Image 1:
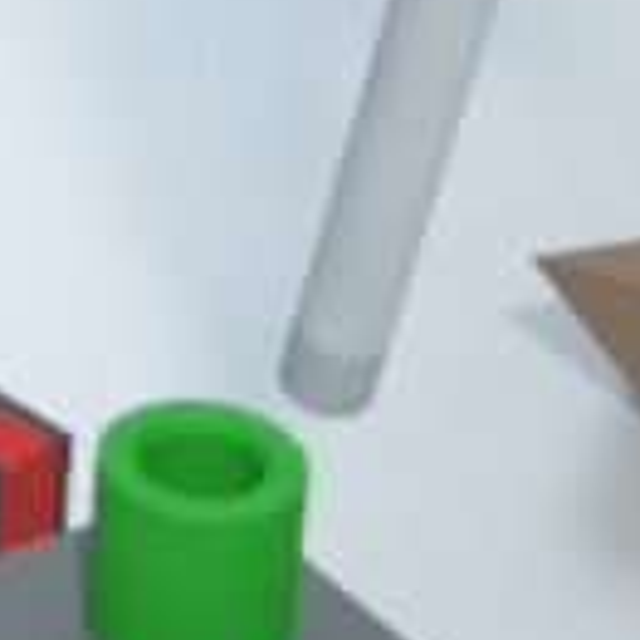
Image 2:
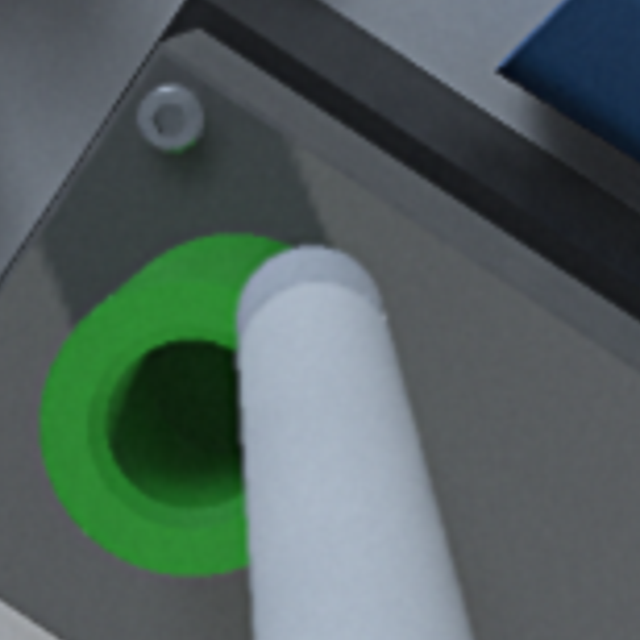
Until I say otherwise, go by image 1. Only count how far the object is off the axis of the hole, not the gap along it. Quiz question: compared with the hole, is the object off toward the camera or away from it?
Away from it
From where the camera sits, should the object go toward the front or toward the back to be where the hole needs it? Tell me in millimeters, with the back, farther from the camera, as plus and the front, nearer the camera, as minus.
-8.5 mm
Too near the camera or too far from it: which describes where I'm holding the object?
Too far from it.
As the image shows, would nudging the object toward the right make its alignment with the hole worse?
Yes
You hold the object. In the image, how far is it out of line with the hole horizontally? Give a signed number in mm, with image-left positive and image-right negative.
-14.5 mm
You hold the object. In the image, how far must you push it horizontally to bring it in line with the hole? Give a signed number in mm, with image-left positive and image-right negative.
+14.5 mm
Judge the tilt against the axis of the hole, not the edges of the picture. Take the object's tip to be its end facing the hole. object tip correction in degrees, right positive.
8
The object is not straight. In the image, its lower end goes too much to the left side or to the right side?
left
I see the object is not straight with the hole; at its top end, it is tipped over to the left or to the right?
It is tipped to the right.
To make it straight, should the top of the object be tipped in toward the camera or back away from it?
It should be tipped 9 degrees back away from the camera.
